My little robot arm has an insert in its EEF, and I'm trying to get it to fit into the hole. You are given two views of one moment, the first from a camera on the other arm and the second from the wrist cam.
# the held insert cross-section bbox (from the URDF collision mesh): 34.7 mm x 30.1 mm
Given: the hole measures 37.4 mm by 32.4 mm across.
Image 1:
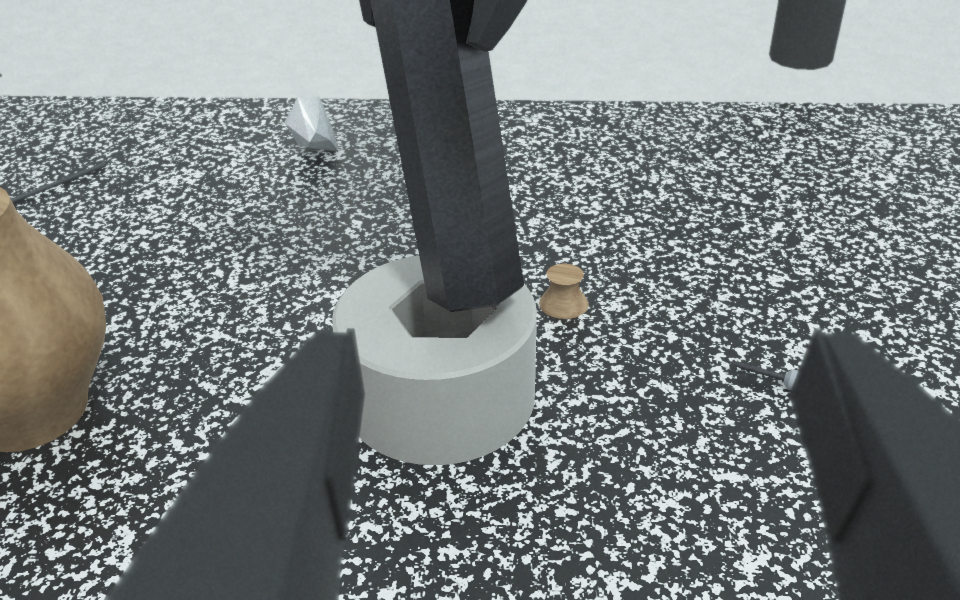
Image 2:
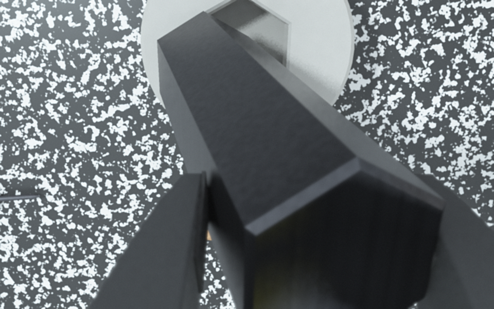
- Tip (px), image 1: (476, 295)
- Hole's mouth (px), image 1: (442, 307)
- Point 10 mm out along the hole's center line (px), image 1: (441, 285)
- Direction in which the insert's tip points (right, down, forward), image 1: [0.16, 0.93, 0.34]
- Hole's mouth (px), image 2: (240, 50)
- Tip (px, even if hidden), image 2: (203, 63)
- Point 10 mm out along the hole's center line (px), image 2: (239, 52)
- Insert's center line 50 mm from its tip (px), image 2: (240, 116)
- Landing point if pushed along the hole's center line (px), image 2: (205, 61)
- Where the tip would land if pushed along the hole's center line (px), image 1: (476, 312)
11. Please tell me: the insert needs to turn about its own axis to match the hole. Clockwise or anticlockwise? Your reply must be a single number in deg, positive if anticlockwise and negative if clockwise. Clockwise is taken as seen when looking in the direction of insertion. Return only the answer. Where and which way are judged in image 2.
-2
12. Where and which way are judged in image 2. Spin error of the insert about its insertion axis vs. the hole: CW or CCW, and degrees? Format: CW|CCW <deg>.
CCW 2
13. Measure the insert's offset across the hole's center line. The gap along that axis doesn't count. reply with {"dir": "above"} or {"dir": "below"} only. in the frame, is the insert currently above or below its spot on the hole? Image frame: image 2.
{"dir": "below"}
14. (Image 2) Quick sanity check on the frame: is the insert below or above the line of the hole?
Below
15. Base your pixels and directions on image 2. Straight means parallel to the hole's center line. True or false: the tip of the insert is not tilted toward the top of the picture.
False
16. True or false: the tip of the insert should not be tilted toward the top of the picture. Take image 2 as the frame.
True
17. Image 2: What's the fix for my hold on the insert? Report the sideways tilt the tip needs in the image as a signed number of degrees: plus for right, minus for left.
15°
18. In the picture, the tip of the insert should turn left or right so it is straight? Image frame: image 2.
right
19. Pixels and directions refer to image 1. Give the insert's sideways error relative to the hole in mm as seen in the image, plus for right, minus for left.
+12.1 mm
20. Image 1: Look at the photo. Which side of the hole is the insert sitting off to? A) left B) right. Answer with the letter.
B
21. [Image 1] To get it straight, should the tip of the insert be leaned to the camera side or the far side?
Lean it 17° to the far side.
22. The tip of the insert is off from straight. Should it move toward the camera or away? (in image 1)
away
